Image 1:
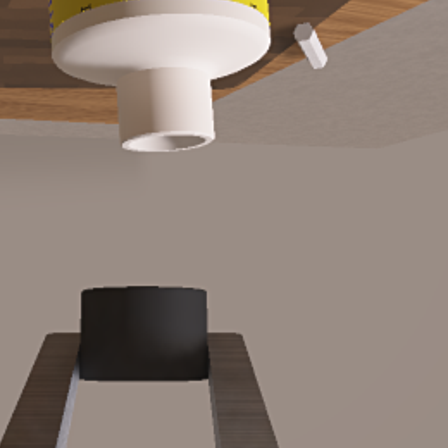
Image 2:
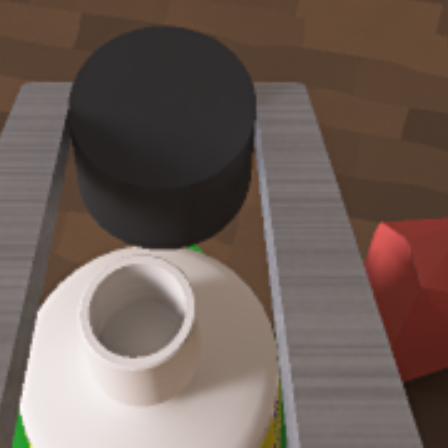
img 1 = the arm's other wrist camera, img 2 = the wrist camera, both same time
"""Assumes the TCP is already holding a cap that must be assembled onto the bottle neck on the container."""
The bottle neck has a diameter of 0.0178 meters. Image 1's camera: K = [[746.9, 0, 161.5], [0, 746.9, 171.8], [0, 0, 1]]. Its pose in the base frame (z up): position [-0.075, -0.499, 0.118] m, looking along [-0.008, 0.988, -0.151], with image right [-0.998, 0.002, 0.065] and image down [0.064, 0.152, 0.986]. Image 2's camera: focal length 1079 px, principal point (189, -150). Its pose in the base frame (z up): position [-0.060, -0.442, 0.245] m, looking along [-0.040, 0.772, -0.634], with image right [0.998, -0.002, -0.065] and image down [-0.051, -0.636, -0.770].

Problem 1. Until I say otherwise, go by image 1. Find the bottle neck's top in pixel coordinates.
(167, 143)

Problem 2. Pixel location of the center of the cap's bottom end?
(144, 290)

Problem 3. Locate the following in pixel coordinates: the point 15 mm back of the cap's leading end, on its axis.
(143, 372)

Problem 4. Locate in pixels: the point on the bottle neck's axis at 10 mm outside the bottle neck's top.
(170, 196)

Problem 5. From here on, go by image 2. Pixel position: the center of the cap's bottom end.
(164, 168)

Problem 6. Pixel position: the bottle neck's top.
(137, 309)

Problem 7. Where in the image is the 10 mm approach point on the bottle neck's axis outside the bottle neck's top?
(130, 273)

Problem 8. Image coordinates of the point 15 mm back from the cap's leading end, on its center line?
(162, 106)

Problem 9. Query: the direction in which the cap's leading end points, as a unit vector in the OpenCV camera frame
[0.00, 0.72, 0.69]

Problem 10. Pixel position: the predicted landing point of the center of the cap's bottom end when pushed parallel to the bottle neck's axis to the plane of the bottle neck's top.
(178, 271)

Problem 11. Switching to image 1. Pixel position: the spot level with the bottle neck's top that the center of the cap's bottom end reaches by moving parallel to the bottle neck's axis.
(135, 150)

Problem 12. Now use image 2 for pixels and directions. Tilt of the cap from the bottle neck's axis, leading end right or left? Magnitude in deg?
left, 2.9°

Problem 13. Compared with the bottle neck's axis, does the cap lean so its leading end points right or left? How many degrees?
left, 2.9°

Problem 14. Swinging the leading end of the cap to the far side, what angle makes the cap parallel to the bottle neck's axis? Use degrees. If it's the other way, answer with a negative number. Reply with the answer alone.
-4.9

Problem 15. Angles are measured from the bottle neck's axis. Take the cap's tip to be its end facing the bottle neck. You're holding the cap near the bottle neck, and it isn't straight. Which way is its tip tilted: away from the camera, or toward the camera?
away

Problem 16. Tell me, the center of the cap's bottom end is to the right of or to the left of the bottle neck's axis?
right

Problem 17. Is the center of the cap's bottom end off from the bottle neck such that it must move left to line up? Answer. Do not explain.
yes

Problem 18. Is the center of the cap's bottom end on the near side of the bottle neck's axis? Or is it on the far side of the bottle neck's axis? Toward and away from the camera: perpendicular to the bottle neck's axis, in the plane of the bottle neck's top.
far side

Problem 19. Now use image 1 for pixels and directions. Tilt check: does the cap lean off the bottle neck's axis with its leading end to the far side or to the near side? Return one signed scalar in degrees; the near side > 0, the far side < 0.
-4.3

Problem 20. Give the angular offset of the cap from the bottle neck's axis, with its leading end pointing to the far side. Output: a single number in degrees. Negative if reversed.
4.3
